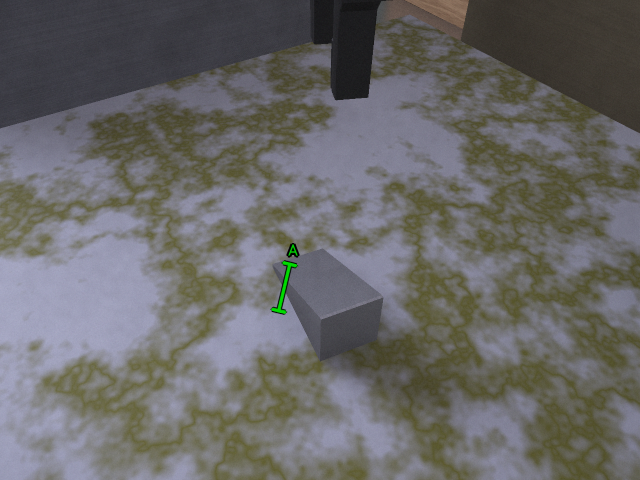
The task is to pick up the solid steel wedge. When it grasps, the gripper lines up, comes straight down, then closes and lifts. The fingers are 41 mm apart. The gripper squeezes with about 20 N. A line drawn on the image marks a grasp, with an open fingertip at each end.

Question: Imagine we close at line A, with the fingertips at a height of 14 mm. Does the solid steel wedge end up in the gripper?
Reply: No

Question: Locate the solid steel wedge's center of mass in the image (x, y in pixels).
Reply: (329, 300)
